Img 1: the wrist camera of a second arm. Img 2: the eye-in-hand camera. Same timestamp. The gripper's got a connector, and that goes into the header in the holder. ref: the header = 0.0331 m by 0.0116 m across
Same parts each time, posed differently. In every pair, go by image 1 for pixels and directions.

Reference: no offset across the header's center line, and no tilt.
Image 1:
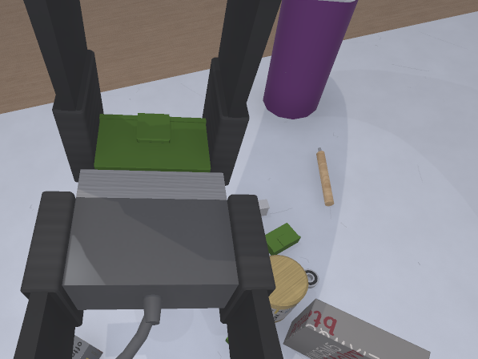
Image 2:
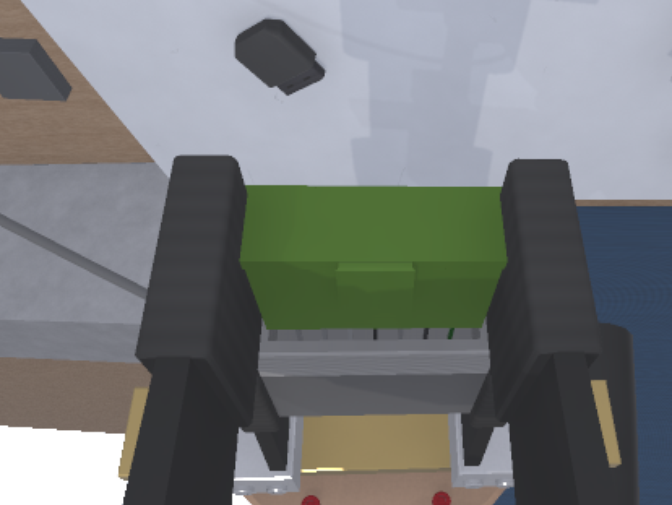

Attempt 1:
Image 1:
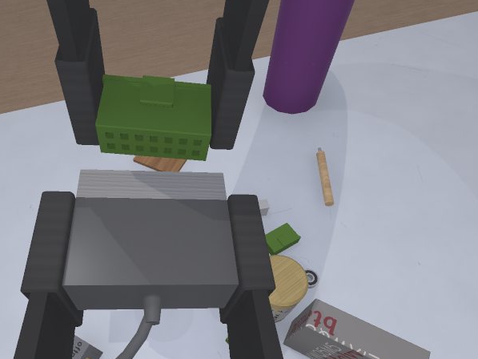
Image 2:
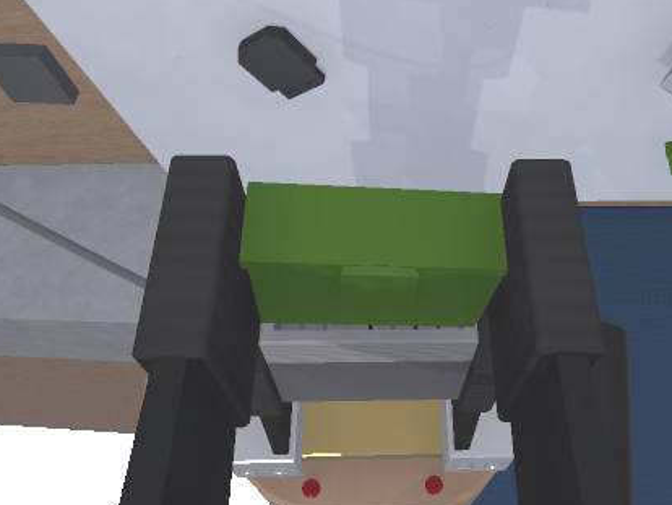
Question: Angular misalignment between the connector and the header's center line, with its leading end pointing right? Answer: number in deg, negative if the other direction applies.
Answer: -4
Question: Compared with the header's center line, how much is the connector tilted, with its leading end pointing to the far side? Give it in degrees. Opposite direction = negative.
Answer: +3
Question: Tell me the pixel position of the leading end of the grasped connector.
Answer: (153, 144)
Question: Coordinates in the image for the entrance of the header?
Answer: (153, 189)
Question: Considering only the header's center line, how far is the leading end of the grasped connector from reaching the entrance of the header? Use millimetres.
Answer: 12.7 mm

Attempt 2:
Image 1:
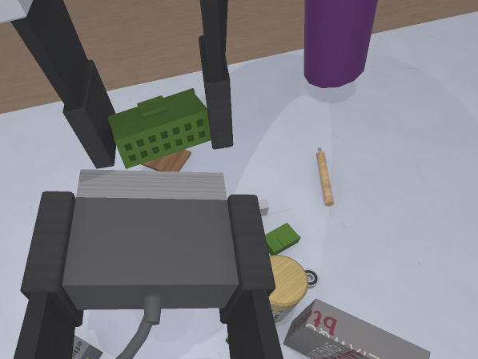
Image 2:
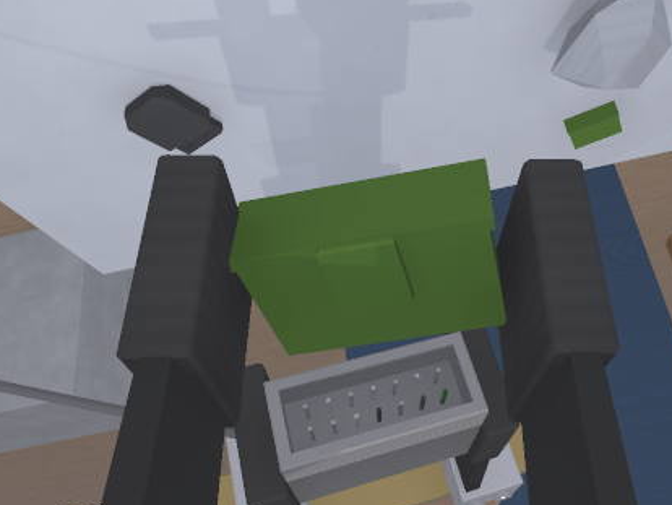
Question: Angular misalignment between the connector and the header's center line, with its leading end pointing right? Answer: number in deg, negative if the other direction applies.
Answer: +11
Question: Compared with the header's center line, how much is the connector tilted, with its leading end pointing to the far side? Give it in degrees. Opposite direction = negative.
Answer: -17
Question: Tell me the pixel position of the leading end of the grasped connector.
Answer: (165, 140)
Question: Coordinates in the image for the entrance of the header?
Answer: (153, 189)
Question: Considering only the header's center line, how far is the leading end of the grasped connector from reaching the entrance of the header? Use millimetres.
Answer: 24.6 mm

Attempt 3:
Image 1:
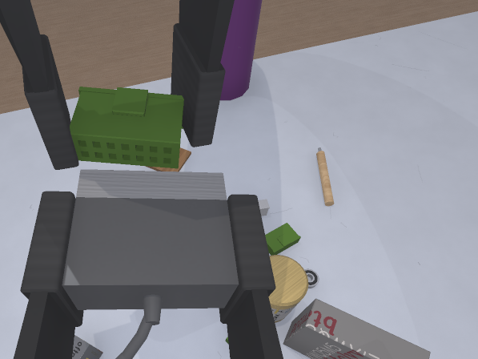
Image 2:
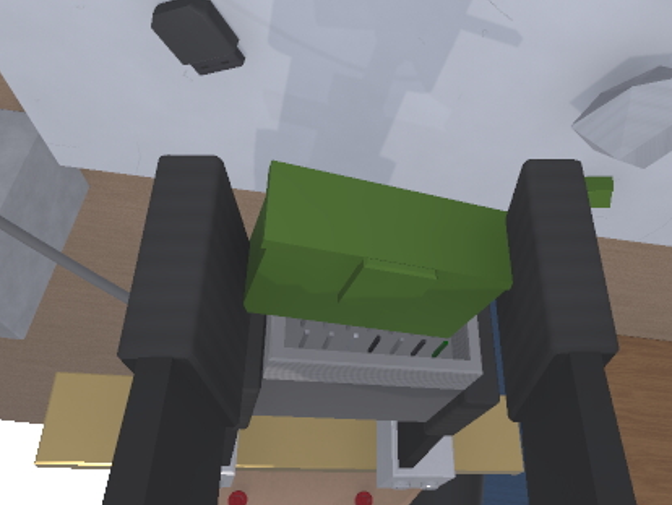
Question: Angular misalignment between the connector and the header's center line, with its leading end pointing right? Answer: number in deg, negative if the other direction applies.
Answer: -5
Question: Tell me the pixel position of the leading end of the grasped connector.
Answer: (125, 152)
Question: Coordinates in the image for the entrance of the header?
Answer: (153, 189)
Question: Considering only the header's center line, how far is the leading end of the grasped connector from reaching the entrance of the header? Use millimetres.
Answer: 13.0 mm

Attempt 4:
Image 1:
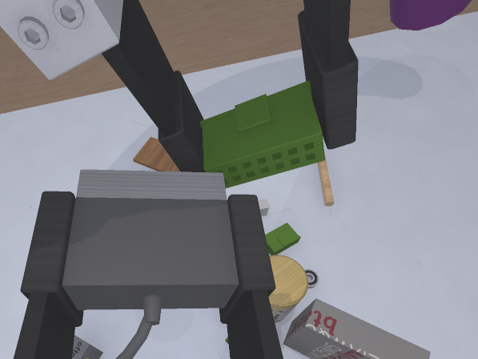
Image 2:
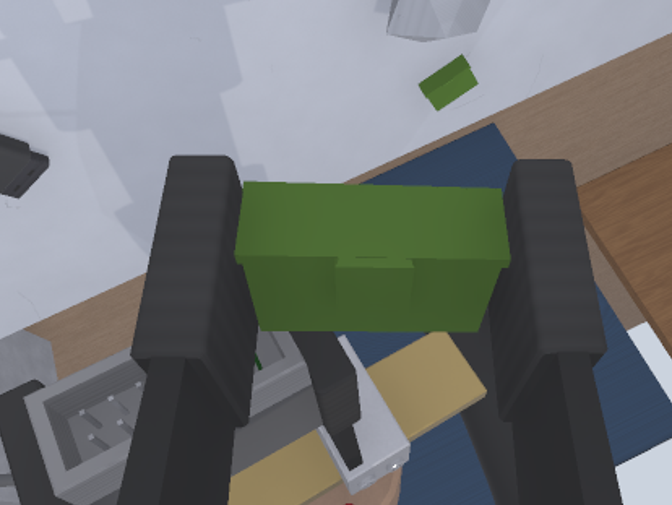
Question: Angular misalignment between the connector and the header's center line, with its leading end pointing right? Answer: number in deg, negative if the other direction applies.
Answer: -3
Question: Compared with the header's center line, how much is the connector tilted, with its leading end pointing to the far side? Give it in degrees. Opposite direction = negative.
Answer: -1
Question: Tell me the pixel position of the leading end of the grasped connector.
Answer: (263, 165)
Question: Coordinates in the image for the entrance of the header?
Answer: (153, 189)
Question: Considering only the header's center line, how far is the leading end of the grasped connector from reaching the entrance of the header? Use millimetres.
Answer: 4.7 mm

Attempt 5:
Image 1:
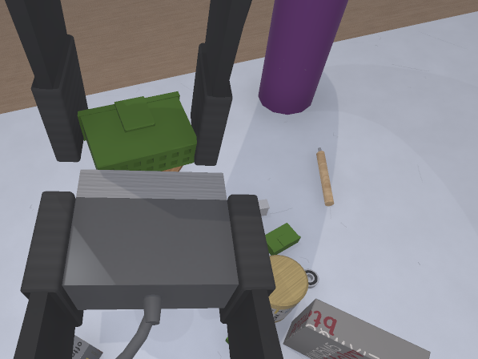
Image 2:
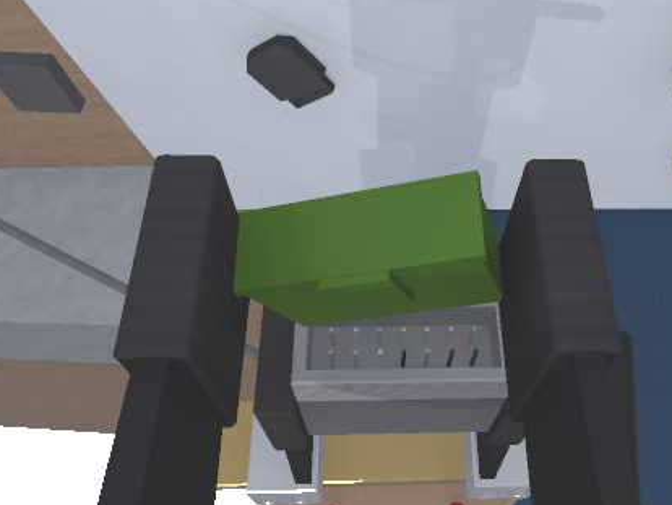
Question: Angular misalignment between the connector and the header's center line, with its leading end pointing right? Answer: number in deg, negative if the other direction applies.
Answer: +19
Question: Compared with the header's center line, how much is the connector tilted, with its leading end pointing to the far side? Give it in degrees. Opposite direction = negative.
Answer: +10
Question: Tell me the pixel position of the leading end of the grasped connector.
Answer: (150, 165)
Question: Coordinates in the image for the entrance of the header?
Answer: (153, 189)
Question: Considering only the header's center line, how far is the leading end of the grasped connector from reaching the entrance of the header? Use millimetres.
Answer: 13.1 mm
